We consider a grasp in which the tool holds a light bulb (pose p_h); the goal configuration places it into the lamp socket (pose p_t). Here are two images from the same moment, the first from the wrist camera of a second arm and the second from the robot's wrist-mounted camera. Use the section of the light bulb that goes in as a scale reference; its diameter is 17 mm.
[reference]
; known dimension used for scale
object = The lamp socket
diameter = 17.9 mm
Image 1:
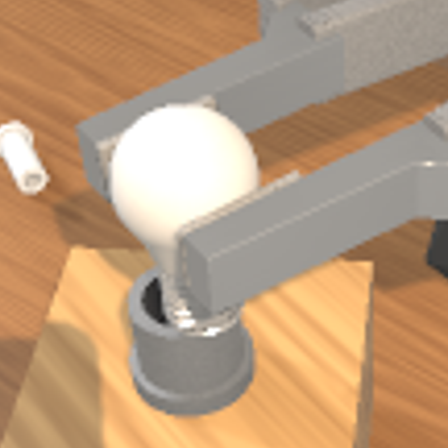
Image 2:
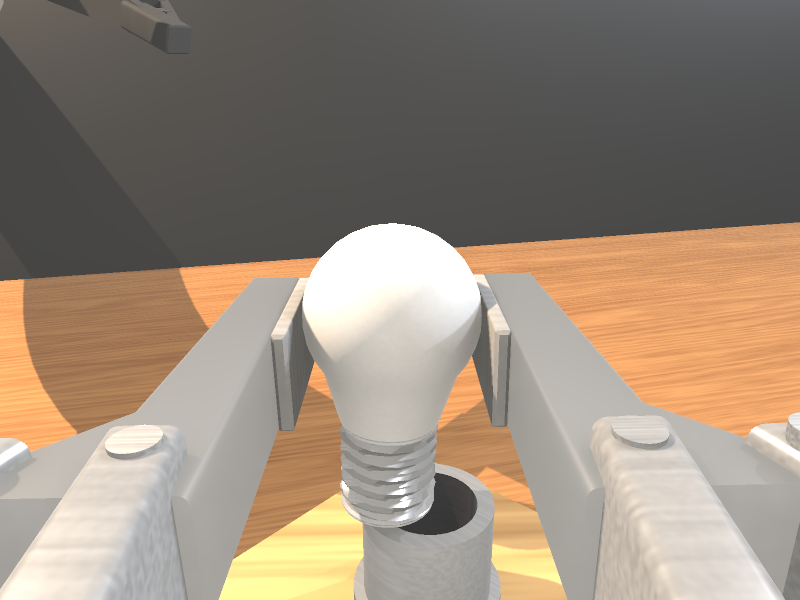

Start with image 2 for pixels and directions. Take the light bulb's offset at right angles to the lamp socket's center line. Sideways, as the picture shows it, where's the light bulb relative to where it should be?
Too far left

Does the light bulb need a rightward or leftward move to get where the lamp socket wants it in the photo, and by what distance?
Rightward, 7.3 mm

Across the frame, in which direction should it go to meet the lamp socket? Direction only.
right

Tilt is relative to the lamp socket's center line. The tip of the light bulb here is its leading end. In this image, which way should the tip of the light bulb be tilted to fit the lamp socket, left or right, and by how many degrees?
Right, 2 degrees

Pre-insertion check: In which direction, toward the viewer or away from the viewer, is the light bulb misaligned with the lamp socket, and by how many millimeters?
Toward the viewer, 1.2 mm

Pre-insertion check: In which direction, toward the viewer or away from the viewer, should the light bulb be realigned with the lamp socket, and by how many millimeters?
Away from the viewer, 1.2 mm
